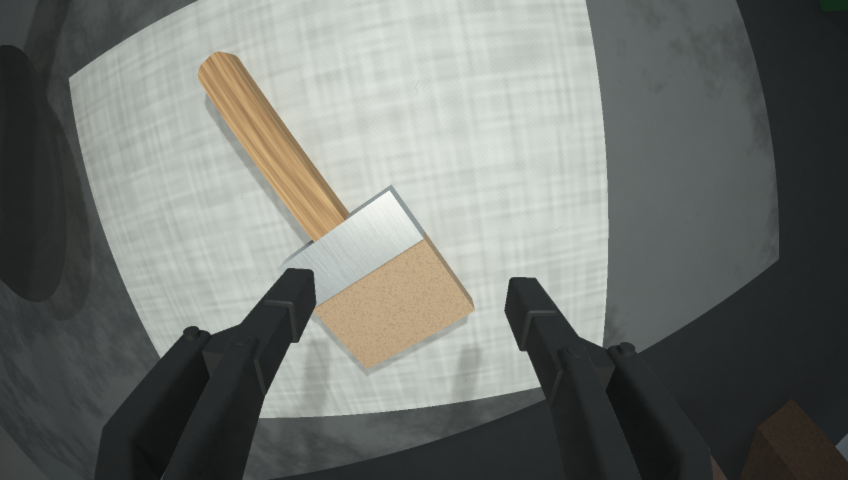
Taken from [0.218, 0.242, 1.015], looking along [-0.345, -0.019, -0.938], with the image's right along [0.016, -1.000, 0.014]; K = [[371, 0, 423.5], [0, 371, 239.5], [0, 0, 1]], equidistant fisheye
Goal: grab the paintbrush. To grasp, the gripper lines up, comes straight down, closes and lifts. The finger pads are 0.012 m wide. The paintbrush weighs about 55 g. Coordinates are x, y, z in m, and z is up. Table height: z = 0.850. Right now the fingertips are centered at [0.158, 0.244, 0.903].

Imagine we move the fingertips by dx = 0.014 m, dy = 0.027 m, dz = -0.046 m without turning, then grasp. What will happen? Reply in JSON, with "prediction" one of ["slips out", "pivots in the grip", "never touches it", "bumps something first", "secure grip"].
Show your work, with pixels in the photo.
Open fingertips: [282, 212] and [427, 217]
Their height above the table: 0.007 m
Way in: clear.
The fingers overlap it by 0.006 m from their tips.
Width at the pads: 0.061 m
Once gripped, the pads press on it about 20° from head-on.
Weight: about 55 g
Center of mass: [342, 240], 0.014 m horizontally from the middle of where it's gripped
The pads can hold that.
Answer: {"prediction": "secure grip"}

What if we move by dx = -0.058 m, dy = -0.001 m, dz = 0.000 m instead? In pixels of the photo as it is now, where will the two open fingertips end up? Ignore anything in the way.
[336, 406] and [491, 410]

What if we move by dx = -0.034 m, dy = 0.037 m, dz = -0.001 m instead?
[243, 354] and [402, 369]

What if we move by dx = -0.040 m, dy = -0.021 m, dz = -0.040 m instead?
[387, 324] and [521, 326]

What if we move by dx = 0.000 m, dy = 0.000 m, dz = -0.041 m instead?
[338, 245] and [486, 251]
